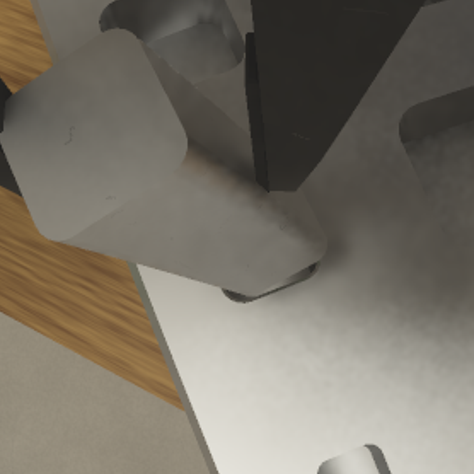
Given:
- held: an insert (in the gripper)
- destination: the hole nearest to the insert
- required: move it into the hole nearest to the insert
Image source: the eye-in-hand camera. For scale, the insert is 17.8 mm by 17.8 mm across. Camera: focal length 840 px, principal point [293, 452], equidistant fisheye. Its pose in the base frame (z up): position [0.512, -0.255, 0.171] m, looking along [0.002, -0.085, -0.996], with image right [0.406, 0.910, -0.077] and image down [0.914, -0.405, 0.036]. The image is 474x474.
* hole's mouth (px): [259, 243]
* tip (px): [264, 232]
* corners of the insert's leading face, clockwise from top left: [197, 213], [286, 162], [334, 252], [242, 302]
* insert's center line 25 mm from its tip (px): [215, 203]
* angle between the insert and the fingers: 15°
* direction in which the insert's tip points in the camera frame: [0.24, -0.09, 0.97]
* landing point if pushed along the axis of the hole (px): [267, 261]
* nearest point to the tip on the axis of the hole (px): [255, 211]

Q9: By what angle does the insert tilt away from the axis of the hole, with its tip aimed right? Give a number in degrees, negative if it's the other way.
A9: +15

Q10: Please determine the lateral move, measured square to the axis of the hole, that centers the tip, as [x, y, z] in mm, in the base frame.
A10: [-4.0, 0.1, 0.0]

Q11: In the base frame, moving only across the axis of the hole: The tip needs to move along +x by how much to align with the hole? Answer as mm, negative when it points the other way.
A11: -4

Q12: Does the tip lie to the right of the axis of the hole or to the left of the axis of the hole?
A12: right

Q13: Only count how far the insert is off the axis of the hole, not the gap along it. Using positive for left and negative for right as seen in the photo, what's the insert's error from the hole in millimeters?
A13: -2 mm

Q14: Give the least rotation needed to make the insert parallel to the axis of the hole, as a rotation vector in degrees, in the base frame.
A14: [-15, 1, 0]

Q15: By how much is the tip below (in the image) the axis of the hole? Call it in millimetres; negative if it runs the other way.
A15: +4

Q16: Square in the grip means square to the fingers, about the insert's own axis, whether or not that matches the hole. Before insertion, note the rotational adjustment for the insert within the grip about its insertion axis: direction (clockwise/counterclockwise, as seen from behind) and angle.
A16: Clockwise, 28°

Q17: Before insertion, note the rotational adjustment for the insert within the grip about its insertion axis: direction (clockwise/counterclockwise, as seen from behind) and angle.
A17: Clockwise, 28°

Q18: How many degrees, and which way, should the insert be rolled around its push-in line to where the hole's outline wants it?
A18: 4° clockwise.

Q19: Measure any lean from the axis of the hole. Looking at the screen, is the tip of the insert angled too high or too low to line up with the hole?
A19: Too high

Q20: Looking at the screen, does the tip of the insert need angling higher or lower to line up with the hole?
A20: Lower
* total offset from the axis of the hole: 4 mm
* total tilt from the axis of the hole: 15°
